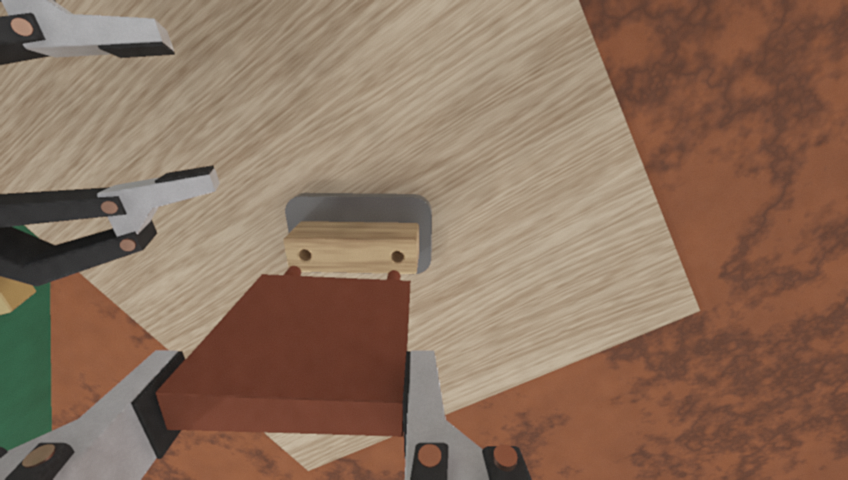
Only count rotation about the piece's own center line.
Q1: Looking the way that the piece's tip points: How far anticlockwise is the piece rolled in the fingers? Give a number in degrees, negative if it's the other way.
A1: -3
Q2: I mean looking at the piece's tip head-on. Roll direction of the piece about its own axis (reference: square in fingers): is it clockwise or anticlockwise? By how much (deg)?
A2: 3° anticlockwise
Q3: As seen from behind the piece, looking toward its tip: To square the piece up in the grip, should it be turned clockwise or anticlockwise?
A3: Anticlockwise
